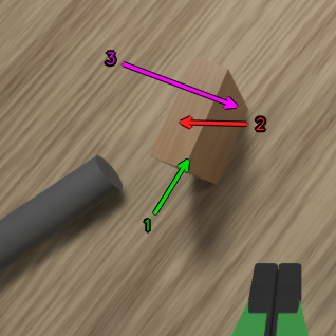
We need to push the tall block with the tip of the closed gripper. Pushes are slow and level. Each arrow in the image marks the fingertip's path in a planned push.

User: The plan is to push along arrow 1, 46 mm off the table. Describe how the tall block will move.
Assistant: It slides along with almost no turn.
